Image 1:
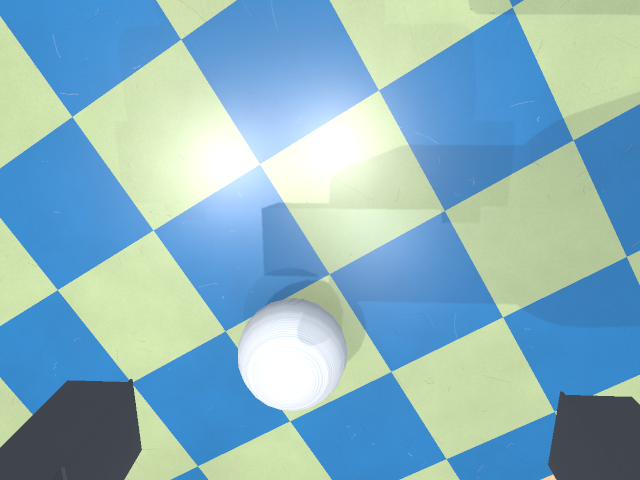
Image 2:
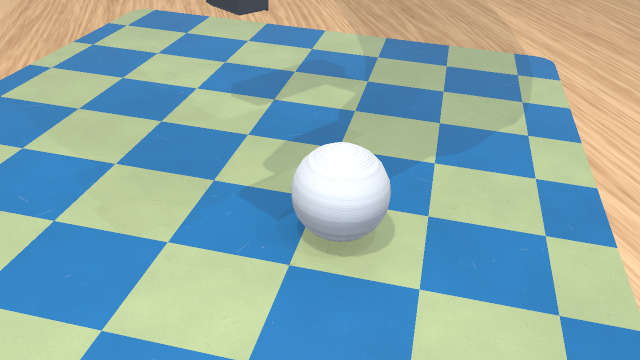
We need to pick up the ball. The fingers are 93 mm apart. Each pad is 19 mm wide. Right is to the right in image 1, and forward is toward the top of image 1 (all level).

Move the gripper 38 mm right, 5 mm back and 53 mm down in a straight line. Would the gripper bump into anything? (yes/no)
no
